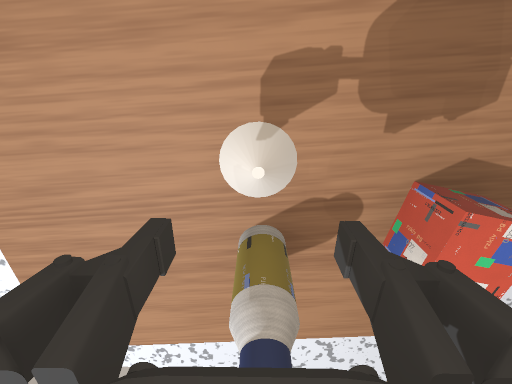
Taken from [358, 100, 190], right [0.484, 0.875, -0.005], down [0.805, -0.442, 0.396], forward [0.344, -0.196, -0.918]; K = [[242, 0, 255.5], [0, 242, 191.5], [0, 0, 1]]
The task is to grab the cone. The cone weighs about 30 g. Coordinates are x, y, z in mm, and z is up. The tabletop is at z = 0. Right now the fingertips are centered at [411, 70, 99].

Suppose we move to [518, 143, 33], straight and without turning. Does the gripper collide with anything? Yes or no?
Yes
